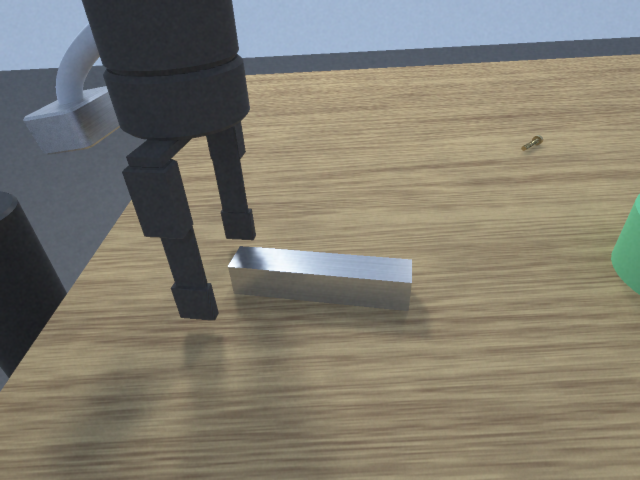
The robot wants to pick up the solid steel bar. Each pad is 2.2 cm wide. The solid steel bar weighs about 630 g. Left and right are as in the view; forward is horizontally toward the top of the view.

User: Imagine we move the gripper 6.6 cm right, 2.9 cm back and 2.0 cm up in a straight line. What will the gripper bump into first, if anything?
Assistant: Nothing
